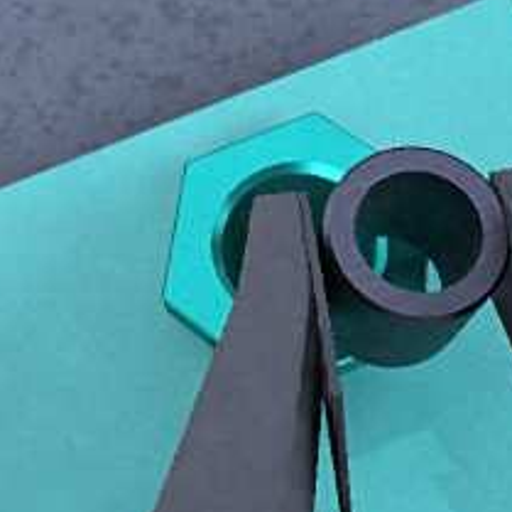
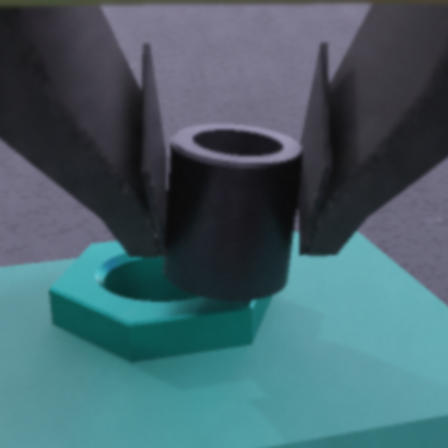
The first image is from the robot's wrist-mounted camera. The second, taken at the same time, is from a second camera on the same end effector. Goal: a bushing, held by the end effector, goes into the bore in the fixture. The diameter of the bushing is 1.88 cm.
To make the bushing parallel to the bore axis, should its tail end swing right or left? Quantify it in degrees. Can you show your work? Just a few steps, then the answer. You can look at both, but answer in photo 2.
Bottom at (225, 273)
10 mm back along its center line: (231, 210)
If it were straight, that would be at (225, 209)
The difference has a component of 6.1 px right
At about 6.91 px/mm, that's 6.1 / 6.91 = 0.9 mm
Its tail end leans asin(0.9 / 10) = 5° that way, so its bottom points left
So: Left, 5°

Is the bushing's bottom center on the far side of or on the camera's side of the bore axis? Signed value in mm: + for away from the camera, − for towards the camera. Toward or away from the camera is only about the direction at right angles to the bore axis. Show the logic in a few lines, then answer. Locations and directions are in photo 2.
Photo 2: bottom at (225, 273), bore at (164, 272)
Photo 1: bottom at (387, 288), bore at (298, 241)
Let g be the gap along the axis, d the offset away from photo 2's camera, and s the offset to the right in photo 2
s ≈ 9.4 mm
In photo 2 it looks -0.4 mm out along the axis: 0.92 g + 0.4 d - 0.01 s = -0.4
In photo 1 it looks -5.9 mm out along the axis: 0.34 g + 0.94 d + 0.09 s = -5.9
Solving: g = 3.3 mm, d = -8.4 mm
So: -8.4
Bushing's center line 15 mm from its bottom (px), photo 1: (409, 246)
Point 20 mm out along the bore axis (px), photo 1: (295, 177)
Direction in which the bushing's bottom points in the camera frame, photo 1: [0.01, 0.38, 0.93]
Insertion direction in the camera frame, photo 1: [0.09, 0.38, 0.92]
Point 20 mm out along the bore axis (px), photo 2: (160, 148)
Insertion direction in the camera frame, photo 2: [0.00, 0.87, 0.49]
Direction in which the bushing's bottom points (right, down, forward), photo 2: [-0.09, 0.86, 0.50]
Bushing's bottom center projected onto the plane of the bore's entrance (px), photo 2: (225, 293)
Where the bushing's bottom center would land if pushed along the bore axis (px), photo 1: (385, 297)
